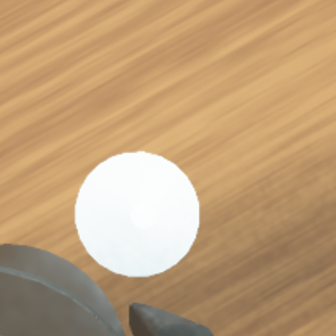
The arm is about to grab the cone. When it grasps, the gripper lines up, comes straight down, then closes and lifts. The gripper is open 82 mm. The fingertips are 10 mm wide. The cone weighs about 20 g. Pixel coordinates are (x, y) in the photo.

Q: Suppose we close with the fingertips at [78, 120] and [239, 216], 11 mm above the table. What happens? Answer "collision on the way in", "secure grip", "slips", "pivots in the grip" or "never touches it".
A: never touches it
